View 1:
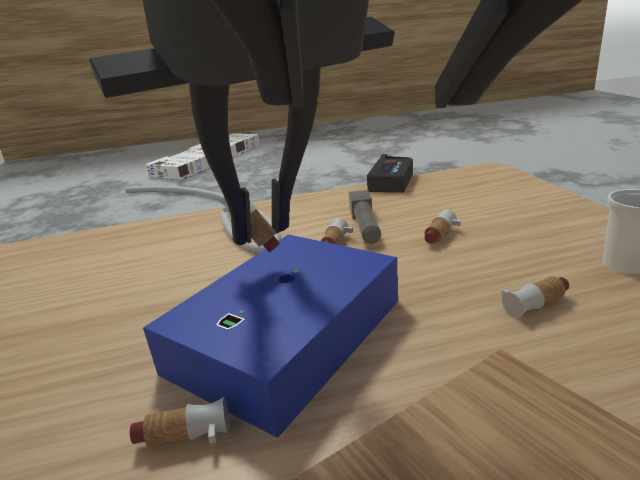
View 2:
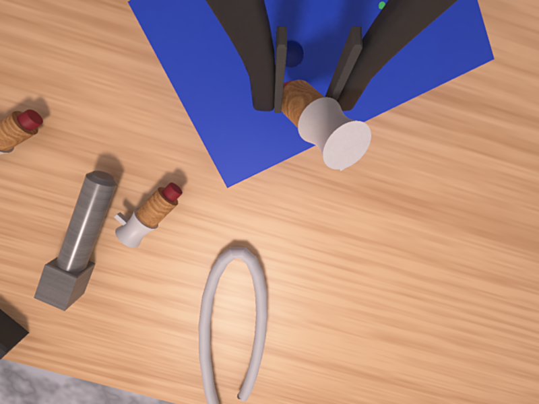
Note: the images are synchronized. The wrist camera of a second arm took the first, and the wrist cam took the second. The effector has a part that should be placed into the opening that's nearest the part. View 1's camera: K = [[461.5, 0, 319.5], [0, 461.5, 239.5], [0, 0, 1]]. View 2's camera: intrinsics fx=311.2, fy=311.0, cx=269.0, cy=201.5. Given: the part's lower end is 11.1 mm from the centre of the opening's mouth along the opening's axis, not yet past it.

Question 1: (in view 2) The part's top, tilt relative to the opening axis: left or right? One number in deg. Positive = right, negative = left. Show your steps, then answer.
Lower end at (288, 91)
30 mm back along its center line: (338, 138)
If it were straight, that would be at (292, 81)
The difference has a component of 51.2 px right
At about 4.39 px/mm, that's 51.2 / 4.39 = 11.7 mm
Its top leans asin(11.7 / 30) = 23° that way, so its lower end points left
=> 23
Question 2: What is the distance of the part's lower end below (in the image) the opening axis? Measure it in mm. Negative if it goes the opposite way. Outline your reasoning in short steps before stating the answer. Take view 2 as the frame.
Lower end at (288, 91), opening at (291, 53)
Gap along the axis ≈ 11.1 mm
Pushed straight in, it lands at (287, 94)
Its miss has a component of 40.5 px down in the image
Scale that way ≈ 3.18 px/mm
Offset = 40.5 / 3.18 = 12.7 mm
=> 12.7
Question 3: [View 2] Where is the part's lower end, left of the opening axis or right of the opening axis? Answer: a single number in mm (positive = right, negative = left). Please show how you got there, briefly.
Lower end at (288, 91), opening at (291, 53)
Gap along the axis ≈ 11.1 mm
Pushed straight in, it lands at (287, 94)
Its miss has a component of 3.0 px left
Scale that way ≈ 2.97 px/mm
Offset = 3.0 / 2.97 = 1.0 mm
=> -1.0
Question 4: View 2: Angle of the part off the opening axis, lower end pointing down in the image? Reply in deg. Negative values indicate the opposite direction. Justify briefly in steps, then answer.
Lower end at (288, 91)
30 mm back along its center line: (338, 138)
If it were straight, that would be at (292, 81)
The difference has a component of 57.0 px down in the image
At about 4.55 px/mm, that's 57.0 / 4.55 = 12.5 mm
Its top leans asin(12.5 / 30) = 25° that way, so its lower end points up in the image
=> -25
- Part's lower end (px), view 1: (274, 247)
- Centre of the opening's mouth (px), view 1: (286, 278)
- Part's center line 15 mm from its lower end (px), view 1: (254, 224)
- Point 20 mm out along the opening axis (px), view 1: (281, 240)
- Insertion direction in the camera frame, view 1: [0.09, 0.90, 0.43]
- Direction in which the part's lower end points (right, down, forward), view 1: [0.62, 0.77, 0.17]
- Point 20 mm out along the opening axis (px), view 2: (294, 39)
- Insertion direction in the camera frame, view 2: [0.03, -0.26, 0.96]
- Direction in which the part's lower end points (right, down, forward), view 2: [-0.36, -0.62, 0.69]
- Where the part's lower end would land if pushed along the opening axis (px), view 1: (277, 267)
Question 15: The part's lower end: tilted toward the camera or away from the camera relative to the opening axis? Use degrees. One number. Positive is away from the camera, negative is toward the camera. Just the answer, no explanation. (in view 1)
-17
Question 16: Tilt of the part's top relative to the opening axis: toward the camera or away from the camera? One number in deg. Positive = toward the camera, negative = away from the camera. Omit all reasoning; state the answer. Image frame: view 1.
-17
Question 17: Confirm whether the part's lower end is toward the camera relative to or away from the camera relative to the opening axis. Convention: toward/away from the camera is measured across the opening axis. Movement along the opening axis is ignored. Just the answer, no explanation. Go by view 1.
Away
